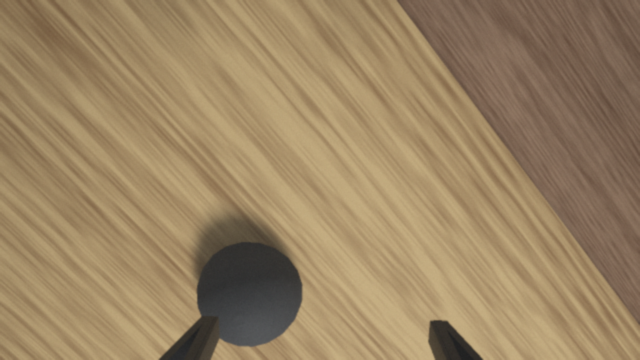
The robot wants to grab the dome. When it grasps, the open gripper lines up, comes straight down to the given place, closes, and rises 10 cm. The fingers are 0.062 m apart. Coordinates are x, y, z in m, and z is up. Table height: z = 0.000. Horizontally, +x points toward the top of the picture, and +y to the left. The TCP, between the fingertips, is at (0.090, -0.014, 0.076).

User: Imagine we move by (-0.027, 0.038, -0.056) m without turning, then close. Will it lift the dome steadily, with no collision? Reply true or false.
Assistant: false

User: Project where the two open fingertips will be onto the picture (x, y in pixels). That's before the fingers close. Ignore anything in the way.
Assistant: (170, 306) and (308, 308)

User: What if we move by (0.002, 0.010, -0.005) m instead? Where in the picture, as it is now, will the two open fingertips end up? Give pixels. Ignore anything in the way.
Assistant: (191, 313) and (393, 316)

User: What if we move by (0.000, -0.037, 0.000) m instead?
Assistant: (342, 328) and (554, 332)

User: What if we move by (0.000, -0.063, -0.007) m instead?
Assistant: (427, 315) and (627, 318)

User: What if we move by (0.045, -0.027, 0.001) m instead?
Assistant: (309, 182) and (543, 186)
